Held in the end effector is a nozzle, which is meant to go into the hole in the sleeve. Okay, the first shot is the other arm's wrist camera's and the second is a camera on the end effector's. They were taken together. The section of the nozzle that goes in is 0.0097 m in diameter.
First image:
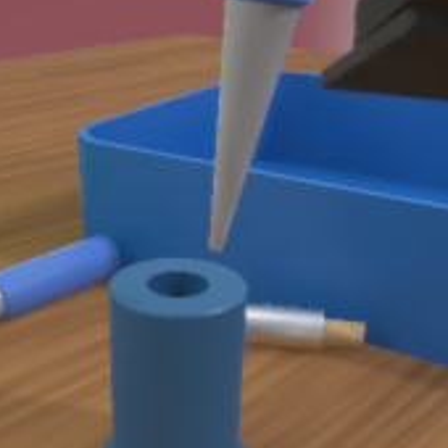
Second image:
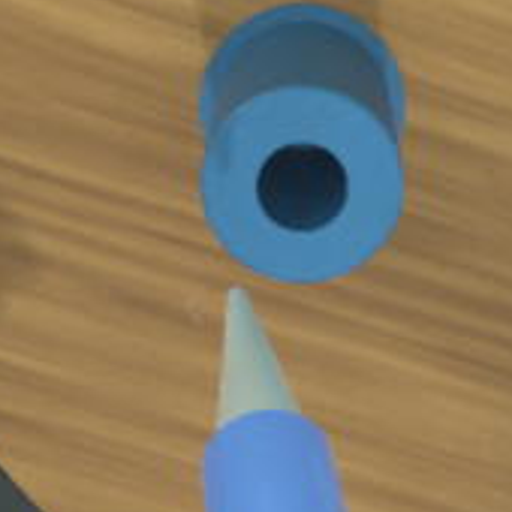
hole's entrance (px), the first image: [177, 284]
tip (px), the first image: [215, 248]
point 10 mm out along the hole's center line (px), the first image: [178, 226]
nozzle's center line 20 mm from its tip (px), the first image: [242, 110]
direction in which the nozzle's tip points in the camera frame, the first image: [-0.15, 0.89, 0.42]
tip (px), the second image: [236, 295]
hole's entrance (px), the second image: [302, 187]
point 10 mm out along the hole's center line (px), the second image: [302, 215]
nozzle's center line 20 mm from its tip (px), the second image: [253, 386]
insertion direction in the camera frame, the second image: [0.00, -0.44, 0.90]
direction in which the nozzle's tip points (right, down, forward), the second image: [-0.11, -0.53, 0.84]
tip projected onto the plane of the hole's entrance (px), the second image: [239, 263]
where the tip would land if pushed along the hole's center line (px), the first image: [213, 311]
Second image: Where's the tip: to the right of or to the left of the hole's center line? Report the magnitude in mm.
left, 7 mm
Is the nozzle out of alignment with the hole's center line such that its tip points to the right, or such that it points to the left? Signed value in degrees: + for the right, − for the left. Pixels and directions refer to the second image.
-7
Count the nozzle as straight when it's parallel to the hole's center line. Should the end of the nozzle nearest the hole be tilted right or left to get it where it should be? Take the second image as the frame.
right
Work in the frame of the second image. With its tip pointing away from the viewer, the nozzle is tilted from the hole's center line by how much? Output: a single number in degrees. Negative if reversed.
-6
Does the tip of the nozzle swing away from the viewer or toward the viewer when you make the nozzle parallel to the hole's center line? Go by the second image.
away
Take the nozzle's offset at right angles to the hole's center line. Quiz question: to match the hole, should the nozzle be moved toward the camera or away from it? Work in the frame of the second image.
Toward it
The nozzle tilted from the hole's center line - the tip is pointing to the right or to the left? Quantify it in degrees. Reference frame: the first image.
left, 8 degrees
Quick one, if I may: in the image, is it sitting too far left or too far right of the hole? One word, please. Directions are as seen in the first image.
right
